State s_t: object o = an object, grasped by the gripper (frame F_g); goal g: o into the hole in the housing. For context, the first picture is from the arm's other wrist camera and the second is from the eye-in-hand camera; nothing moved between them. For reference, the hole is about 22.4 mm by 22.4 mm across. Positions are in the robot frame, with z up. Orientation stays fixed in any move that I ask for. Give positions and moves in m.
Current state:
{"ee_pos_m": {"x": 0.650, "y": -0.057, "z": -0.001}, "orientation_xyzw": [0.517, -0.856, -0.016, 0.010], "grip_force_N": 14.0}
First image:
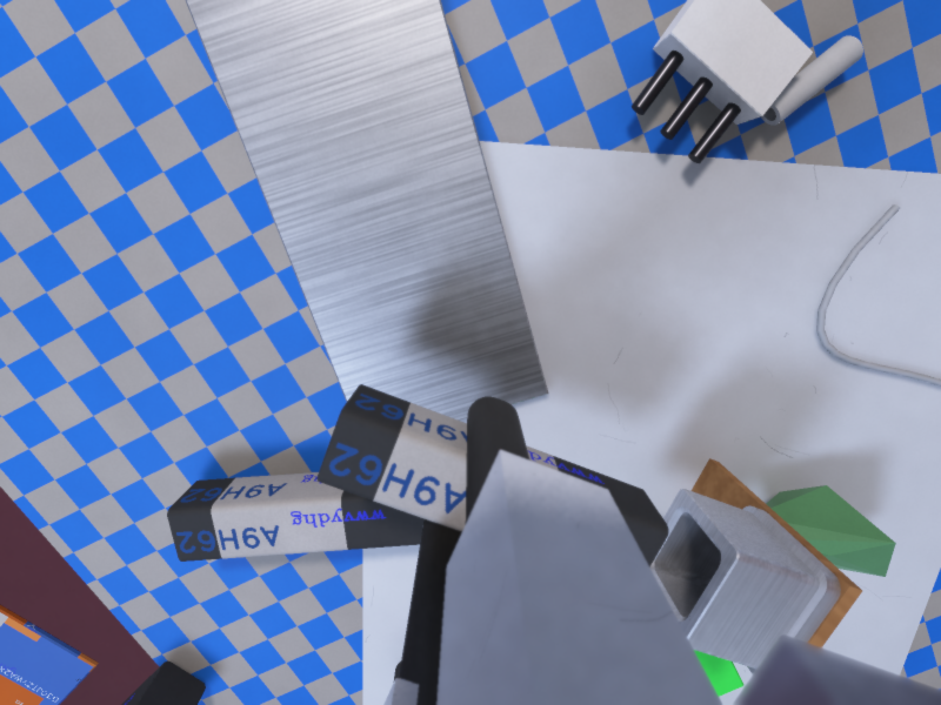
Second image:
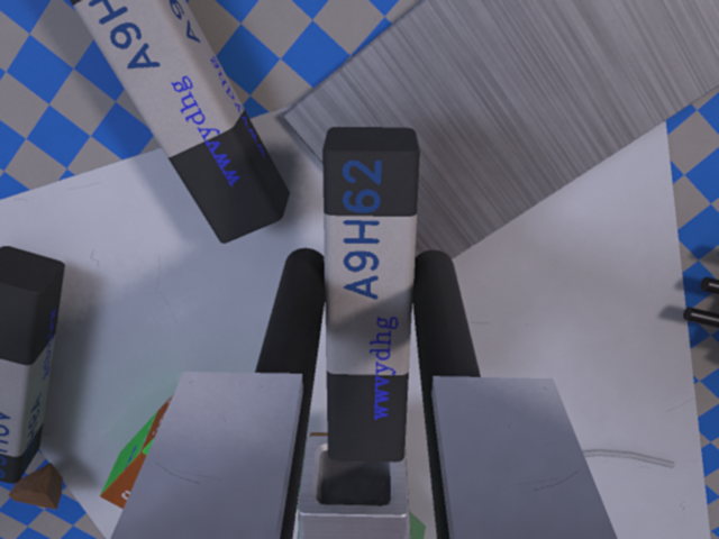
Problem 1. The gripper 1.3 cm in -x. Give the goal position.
{"x": 0.637, "y": -0.057, "z": -0.001}
